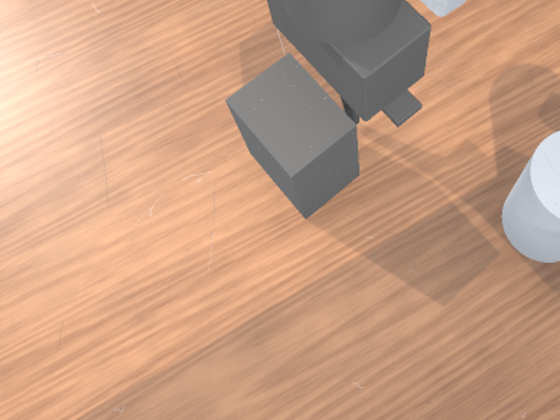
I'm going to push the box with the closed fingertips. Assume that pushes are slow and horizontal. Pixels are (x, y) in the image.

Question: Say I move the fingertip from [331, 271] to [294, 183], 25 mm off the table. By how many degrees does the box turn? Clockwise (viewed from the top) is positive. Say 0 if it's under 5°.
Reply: 11
